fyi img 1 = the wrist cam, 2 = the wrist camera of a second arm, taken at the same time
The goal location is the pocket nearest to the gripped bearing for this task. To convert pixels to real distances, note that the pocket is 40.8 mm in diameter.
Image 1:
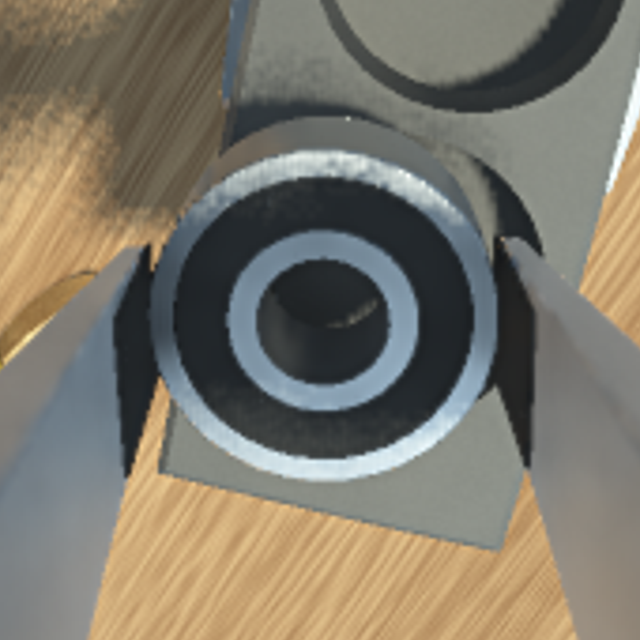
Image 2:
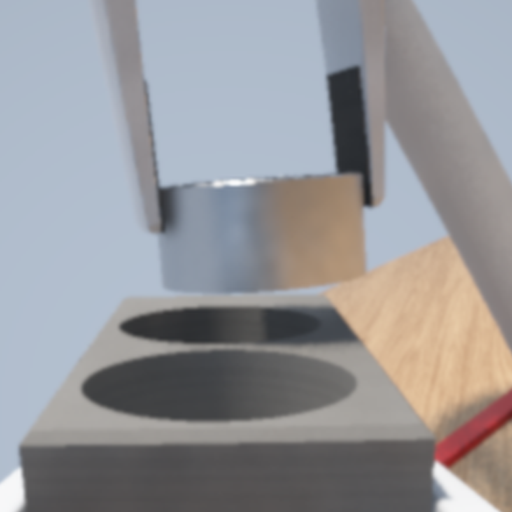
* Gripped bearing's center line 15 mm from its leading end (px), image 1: (324, 310)
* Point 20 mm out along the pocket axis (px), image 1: (387, 331)
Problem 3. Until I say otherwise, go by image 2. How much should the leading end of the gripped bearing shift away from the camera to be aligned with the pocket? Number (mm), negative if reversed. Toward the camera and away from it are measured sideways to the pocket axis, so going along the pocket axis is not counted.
2.1
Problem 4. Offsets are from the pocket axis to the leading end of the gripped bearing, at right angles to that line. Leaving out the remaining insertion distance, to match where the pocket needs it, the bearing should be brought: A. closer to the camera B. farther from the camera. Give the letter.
B
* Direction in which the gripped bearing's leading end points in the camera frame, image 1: [0.02, -0.25, 0.97]
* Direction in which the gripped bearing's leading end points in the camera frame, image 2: [0.08, 0.96, 0.29]
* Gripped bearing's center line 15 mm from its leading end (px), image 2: (258, 200)
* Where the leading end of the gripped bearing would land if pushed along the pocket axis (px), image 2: (264, 324)
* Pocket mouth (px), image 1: (394, 283)
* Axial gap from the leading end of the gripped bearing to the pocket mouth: 9.5 mm
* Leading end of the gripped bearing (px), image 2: (264, 276)
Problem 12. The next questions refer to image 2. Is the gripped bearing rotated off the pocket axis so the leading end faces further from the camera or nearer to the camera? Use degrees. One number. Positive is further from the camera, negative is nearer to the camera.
0
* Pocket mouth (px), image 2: (220, 322)
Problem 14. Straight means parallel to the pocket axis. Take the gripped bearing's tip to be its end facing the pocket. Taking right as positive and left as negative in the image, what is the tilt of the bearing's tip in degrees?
4°
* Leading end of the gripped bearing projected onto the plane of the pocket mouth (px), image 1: (333, 251)
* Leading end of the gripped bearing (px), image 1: (327, 271)
